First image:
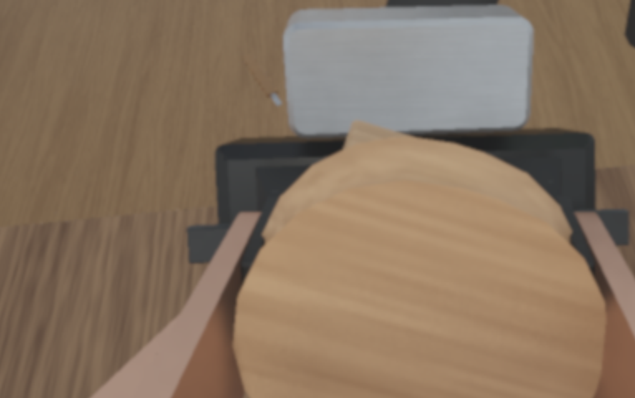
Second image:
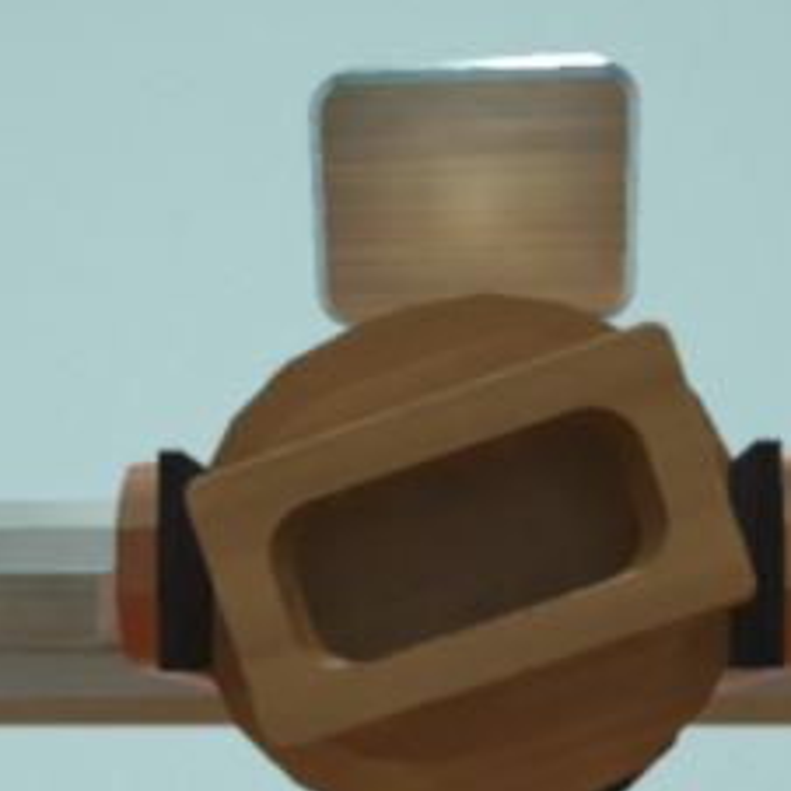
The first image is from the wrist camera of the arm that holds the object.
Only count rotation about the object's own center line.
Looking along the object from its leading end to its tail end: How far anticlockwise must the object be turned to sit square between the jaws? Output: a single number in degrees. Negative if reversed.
-18
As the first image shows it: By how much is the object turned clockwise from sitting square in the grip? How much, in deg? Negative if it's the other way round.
18
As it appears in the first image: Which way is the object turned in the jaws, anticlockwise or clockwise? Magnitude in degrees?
18 degrees clockwise
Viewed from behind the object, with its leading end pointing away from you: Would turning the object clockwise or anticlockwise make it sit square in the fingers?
anticlockwise
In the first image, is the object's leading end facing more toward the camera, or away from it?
away
